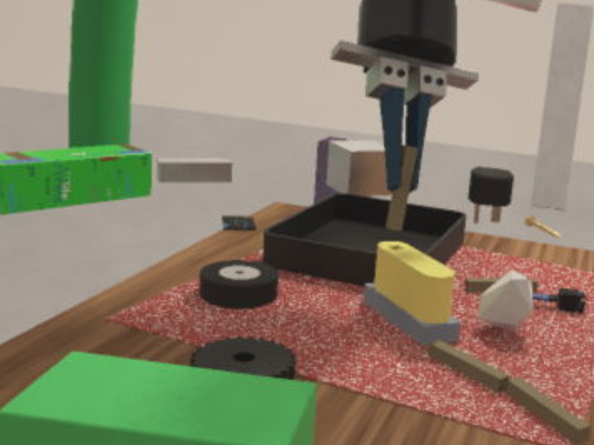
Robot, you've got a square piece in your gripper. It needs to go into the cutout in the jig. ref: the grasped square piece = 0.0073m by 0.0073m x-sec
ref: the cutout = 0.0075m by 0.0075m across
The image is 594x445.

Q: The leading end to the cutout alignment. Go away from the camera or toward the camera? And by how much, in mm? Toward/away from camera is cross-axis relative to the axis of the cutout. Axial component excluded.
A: Hard to tell from this view: probably between 9.0 mm toward and 5.0 mm away. A closer look or another angle would help.
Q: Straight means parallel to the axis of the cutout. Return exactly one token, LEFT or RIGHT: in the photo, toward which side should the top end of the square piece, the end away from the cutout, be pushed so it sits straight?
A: LEFT
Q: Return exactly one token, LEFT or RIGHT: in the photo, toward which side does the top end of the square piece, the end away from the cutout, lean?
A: RIGHT
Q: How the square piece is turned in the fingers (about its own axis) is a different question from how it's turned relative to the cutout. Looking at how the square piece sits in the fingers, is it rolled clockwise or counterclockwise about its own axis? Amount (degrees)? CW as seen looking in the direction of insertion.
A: Can't tell exactly from this view: somewhere between 39° clockwise and 23° counterclockwise. A closer look or another angle would help.
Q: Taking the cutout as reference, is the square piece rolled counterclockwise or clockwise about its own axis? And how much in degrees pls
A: Hard to tell from this view: somewhere between 54° clockwise and 8° counterclockwise. A closer look or another angle would help.
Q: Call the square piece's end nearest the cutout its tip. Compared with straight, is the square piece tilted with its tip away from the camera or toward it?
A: It's tilted with its tip toward the camera.
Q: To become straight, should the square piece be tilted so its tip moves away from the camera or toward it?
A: It should be tilted so its tip moves away from the camera.
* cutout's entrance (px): (396, 247)
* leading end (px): (393, 228)
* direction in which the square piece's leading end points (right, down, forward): [-0.19, 0.98, 0.10]
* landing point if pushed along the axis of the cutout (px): (391, 248)
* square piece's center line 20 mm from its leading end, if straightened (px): (396, 195)
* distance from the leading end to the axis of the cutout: 4.1 mm
